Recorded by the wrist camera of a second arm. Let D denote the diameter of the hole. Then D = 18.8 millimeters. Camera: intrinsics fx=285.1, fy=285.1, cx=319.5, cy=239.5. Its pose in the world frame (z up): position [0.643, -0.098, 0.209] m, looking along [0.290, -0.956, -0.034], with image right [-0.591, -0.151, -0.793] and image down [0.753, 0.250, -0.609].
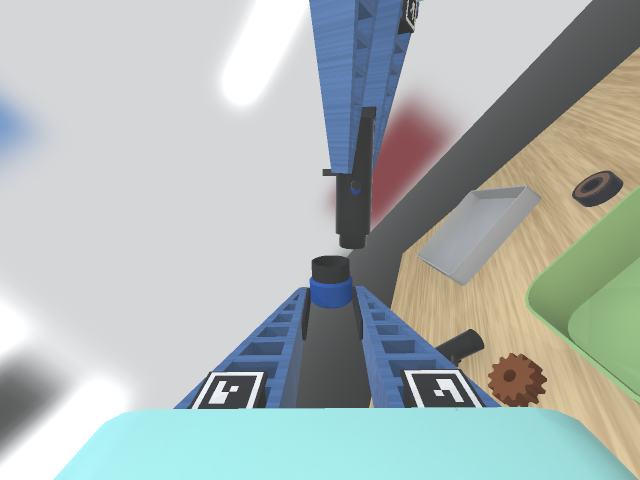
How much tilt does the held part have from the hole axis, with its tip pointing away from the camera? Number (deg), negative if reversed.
-1
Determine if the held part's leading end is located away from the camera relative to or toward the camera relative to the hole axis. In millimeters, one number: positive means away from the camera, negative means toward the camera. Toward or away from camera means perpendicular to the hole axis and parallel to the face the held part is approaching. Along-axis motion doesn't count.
16.6
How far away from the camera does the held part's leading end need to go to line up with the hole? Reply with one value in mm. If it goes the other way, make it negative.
-16.6
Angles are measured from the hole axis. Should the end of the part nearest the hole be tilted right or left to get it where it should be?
right
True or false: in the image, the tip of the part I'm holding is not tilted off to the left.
False
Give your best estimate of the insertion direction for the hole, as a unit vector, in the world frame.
[0.78, 0.00, -0.62]
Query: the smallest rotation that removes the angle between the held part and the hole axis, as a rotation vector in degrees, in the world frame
[-1, 1, -1]
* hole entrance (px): (330, 261)
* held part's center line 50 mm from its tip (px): (354, 162)
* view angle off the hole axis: 71°
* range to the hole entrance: 16.3 cm
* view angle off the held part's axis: 76°
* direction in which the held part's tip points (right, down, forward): [0.01, 0.97, 0.23]
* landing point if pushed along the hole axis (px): (352, 252)
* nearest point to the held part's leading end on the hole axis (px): (330, 254)
